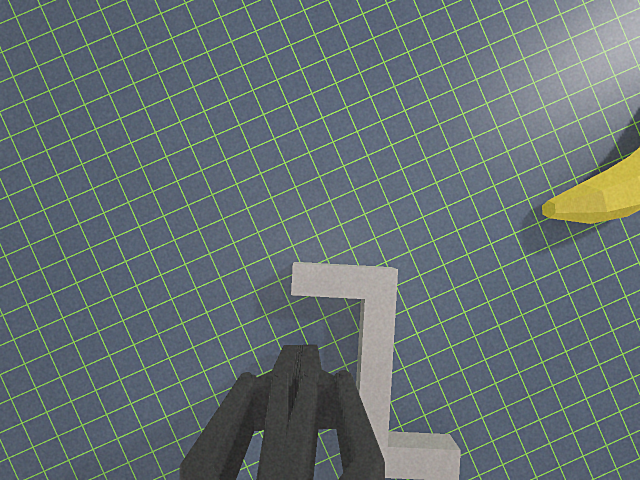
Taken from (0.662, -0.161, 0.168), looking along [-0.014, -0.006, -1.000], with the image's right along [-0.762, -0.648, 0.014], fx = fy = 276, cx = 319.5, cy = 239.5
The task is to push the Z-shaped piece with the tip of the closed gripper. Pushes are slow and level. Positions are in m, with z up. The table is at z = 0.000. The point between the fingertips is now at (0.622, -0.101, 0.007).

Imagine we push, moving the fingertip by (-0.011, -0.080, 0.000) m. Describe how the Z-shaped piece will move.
It slides, and turns clockwise by about 25° (seen from above).
